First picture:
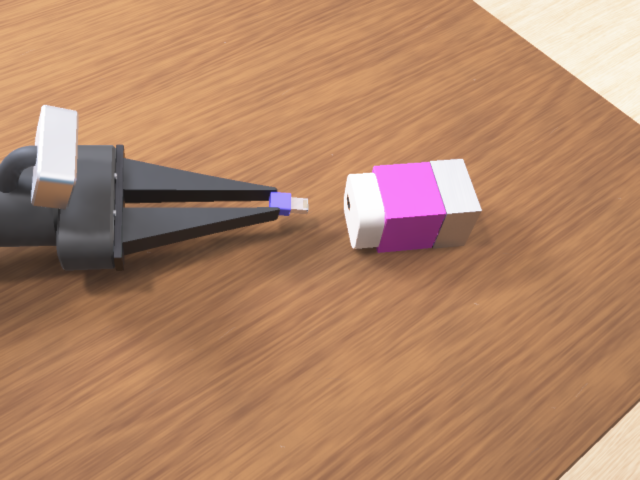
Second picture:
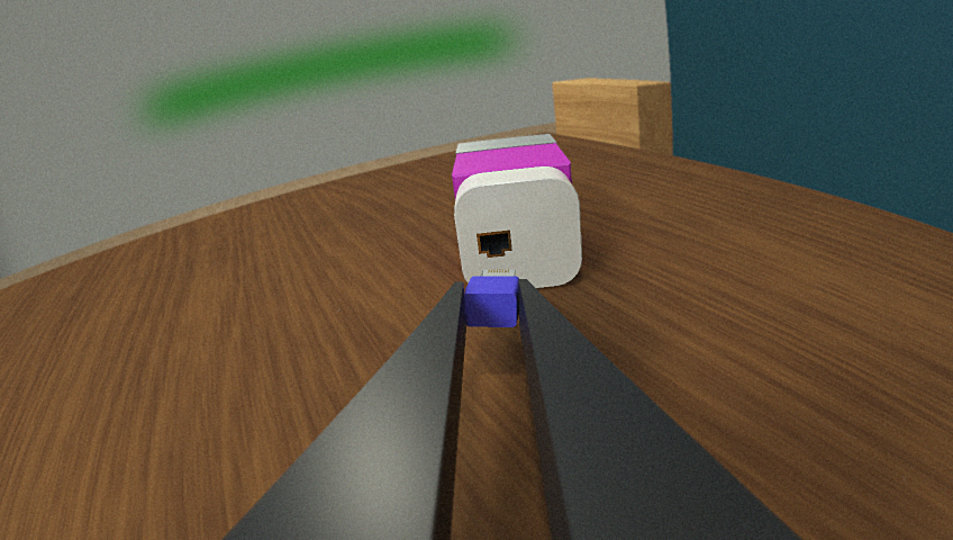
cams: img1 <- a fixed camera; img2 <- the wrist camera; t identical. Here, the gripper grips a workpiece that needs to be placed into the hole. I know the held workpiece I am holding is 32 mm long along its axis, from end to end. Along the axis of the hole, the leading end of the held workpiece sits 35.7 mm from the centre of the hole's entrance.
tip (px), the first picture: (307, 206)
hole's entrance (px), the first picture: (348, 202)
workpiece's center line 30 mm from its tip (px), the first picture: (272, 203)
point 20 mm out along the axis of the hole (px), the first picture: (325, 204)
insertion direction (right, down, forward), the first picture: [0.99, -0.09, 0.14]
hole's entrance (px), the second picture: (494, 242)
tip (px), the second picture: (499, 278)
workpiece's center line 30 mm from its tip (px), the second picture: (490, 307)
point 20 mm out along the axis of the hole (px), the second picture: (495, 260)
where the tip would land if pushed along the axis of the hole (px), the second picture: (496, 242)
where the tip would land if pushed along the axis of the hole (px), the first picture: (348, 203)
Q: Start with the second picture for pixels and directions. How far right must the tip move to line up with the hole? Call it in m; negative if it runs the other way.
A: -0.0010
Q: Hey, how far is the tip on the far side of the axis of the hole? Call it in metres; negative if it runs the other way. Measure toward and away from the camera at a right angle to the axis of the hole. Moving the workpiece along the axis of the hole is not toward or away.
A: 0.0001
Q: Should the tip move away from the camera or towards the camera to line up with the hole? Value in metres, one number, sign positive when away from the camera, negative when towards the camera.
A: -0.0001
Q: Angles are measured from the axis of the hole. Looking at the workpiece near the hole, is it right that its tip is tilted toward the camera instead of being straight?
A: No
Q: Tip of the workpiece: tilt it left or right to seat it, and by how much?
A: Left by 6.3°
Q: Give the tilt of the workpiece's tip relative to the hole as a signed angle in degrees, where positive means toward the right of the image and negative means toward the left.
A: +6.3°
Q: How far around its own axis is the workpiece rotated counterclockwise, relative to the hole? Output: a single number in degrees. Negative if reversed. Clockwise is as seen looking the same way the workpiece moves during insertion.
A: -4.1
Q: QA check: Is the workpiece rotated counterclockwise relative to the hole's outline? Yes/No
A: No
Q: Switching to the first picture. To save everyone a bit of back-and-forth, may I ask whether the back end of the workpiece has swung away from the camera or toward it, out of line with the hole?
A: Toward
